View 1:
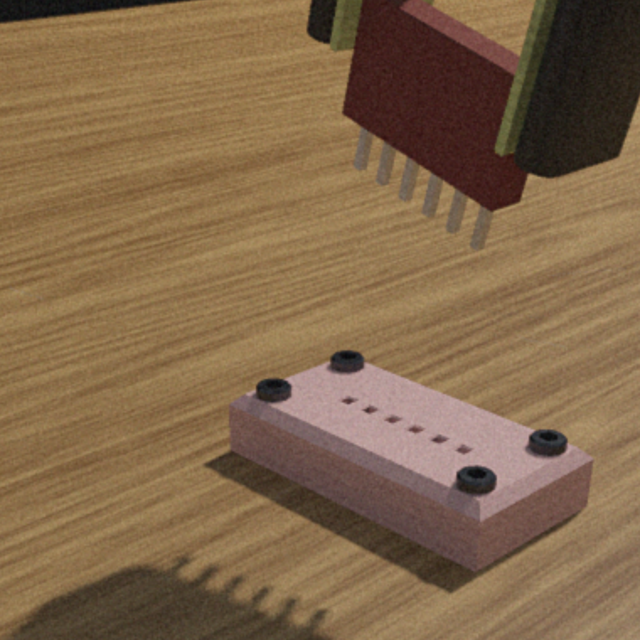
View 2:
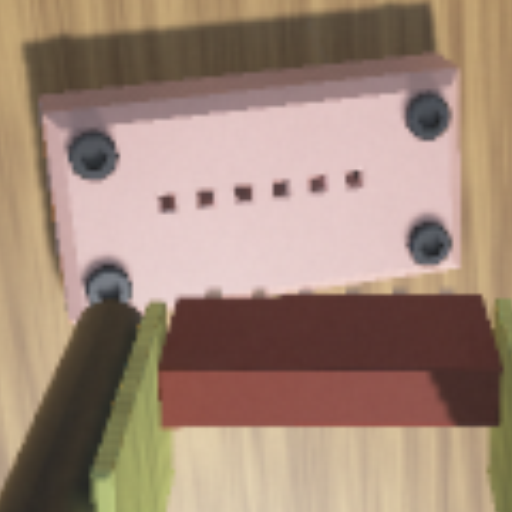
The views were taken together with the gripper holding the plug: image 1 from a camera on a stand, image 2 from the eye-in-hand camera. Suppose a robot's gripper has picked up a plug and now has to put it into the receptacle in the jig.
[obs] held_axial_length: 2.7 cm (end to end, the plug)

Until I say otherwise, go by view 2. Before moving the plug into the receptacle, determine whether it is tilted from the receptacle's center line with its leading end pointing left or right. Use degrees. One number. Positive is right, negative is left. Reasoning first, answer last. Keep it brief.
Leading end at (330, 294)
20 mm back along its center line: (330, 368)
If it were straight, that would be at (382, 372)
The difference has a component of 50.6 px left
At about 10.05 px/mm, that's 50.6 / 10.05 = 5.0 mm
Its rear end leans asin(5.0 / 20) = 14° that way, so its leading end points right
Answer: 14
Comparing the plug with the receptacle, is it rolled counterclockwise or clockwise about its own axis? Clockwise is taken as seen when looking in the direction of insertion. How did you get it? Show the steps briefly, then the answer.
Across its leading end, its midline runs from (207, 295) to (452, 293)
Matched to the receptacle, that would run from (207, 300) to (452, 288)
So it's rolled about 3° clockwise
Answer: Clockwise
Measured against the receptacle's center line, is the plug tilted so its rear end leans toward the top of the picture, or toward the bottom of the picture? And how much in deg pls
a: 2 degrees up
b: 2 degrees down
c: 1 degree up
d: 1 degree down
a
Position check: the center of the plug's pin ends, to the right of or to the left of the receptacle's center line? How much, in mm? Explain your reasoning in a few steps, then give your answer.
Leading end at (330, 294), receptacle at (262, 191)
Gap along the axis ≈ 36.4 mm
Pushed straight in, it lands at (260, 190)
Its miss has a component of 1.8 px left
Scale that way ≈ 7.4 px/mm
Offset = 1.8 / 7.4 = 0.2 mm
Answer: 0.2 mm left
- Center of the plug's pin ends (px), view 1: (416, 206)
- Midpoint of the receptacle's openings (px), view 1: (403, 423)
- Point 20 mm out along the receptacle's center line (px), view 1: (409, 308)
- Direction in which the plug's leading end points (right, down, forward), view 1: [-0.17, 0.72, 0.68]
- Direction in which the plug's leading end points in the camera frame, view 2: [-0.01, -0.36, 0.93]
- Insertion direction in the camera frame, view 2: [-0.26, -0.38, 0.89]
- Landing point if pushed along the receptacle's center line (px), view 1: (403, 424)
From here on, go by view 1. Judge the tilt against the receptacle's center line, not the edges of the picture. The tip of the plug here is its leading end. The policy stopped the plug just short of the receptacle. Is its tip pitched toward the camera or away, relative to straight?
Its tip is pitched away from the camera.
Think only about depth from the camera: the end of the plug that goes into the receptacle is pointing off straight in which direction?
Away from the camera
